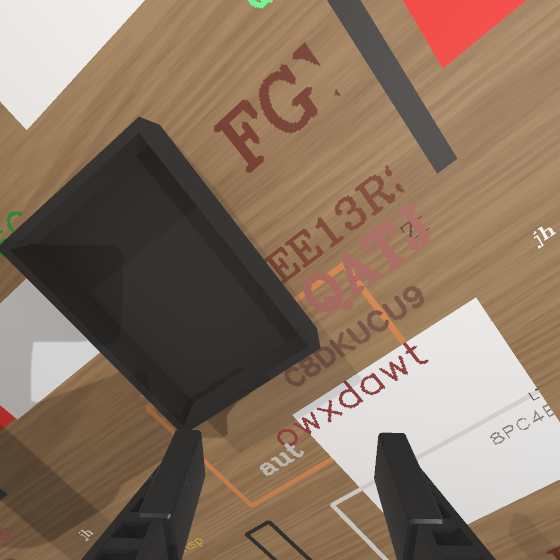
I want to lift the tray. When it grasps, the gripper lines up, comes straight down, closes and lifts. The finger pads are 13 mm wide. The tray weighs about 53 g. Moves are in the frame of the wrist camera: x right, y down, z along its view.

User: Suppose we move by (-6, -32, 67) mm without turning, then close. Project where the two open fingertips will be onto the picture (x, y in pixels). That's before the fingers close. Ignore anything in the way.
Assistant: (224, 311) and (322, 311)

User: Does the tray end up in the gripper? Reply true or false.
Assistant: true
